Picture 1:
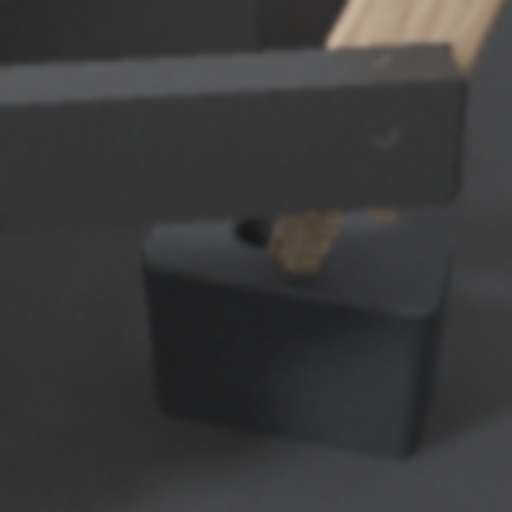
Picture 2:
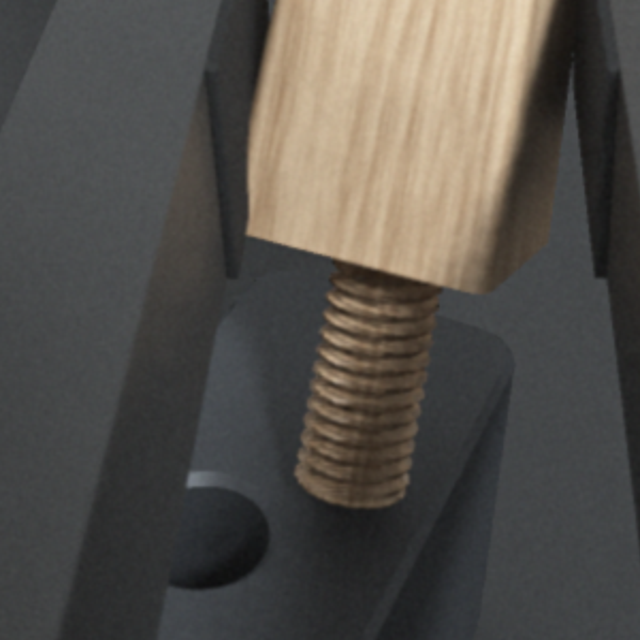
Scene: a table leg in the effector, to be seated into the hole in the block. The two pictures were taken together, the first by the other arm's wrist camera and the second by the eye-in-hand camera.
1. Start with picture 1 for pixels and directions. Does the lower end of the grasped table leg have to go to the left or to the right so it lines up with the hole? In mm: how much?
5.1 mm left

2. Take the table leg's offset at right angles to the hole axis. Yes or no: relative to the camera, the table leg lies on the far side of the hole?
No

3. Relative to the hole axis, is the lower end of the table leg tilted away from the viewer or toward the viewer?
away

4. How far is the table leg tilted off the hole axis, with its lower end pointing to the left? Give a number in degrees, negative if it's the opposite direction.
22

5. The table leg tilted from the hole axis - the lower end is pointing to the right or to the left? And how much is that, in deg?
22° left
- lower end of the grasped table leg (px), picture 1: (293, 256)
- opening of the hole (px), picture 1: (265, 227)
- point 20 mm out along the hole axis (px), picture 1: (263, 133)
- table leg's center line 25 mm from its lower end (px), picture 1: (349, 148)
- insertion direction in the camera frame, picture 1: [-0.05, 0.66, 0.75]
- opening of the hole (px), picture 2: (202, 528)
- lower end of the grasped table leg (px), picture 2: (350, 484)
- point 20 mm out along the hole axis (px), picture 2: (203, 349)
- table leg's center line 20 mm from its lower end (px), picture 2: (388, 265)
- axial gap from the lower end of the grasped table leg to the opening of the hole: 2.2 mm
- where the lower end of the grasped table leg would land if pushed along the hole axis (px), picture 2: (349, 502)
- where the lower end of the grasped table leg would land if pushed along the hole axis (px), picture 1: (293, 265)

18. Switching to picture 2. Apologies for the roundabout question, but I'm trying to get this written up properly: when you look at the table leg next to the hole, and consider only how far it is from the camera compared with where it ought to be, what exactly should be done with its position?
Move it closer to the camera

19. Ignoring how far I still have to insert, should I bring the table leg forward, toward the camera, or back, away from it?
I should bring it forward.

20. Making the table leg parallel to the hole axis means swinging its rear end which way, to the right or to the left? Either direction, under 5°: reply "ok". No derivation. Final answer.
left

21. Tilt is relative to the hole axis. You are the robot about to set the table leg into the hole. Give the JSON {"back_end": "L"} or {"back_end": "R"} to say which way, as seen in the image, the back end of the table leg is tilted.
{"back_end": "R"}

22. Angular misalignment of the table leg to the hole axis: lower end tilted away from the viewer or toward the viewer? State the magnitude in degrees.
22° toward

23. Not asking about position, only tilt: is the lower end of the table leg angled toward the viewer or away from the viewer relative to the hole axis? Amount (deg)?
22° toward

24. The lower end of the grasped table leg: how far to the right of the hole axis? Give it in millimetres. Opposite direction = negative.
12.5

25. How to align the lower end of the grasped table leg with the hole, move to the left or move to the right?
left
